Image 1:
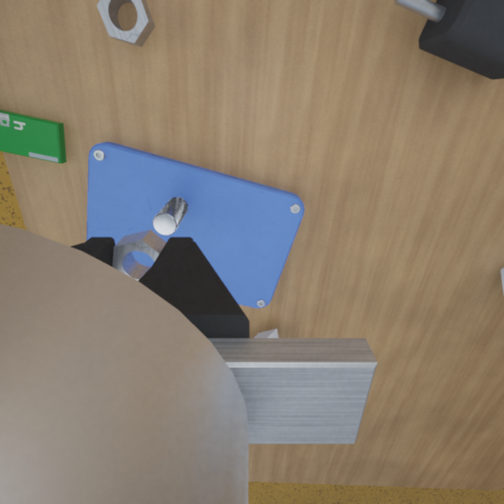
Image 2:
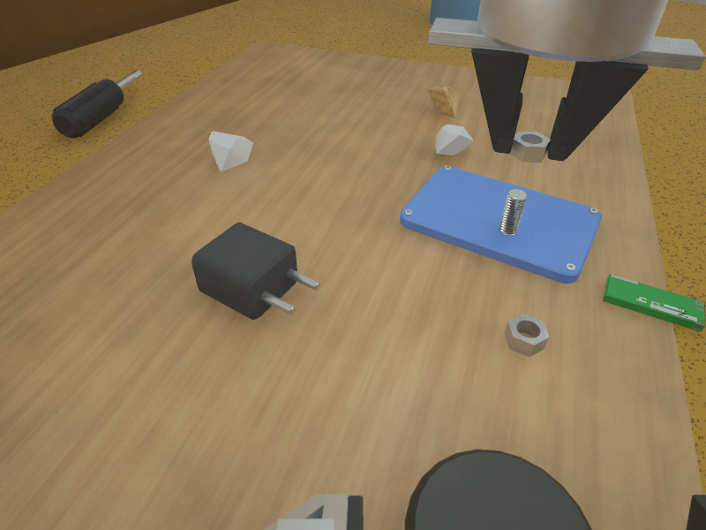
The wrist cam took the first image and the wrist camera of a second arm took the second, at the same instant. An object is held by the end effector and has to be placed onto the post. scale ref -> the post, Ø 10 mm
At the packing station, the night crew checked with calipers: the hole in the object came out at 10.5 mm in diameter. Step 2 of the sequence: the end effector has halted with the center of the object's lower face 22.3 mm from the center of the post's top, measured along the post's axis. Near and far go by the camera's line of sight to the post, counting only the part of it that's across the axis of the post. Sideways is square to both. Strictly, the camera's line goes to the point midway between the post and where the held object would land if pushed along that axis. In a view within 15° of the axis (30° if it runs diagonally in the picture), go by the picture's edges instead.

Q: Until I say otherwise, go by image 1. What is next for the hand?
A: Shift the object 1.7 mm up in the image. Then slide it straight on.
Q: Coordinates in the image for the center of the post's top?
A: [164, 224]
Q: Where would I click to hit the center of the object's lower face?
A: [147, 253]
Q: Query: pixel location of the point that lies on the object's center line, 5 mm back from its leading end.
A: [142, 260]
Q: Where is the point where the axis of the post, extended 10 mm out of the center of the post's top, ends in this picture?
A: [157, 234]
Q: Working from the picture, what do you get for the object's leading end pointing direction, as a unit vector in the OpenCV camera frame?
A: [0.00, -0.46, 0.89]
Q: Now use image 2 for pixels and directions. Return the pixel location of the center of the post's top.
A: [517, 193]
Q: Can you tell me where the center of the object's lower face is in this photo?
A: [527, 154]
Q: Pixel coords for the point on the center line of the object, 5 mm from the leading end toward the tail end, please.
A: [530, 145]
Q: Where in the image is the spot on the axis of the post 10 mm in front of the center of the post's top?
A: [522, 177]
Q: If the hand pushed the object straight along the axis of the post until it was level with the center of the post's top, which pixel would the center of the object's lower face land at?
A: [517, 192]
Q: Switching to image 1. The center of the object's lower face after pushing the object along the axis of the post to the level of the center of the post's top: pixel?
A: [165, 228]
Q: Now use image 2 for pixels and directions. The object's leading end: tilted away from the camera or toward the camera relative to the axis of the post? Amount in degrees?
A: Toward, 1 degree
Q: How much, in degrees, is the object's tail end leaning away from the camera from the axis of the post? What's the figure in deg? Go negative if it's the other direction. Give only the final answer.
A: 1
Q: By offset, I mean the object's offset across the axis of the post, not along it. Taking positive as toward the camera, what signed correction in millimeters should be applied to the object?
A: +1.6 mm
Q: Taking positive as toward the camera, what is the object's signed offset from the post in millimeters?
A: -1.6 mm
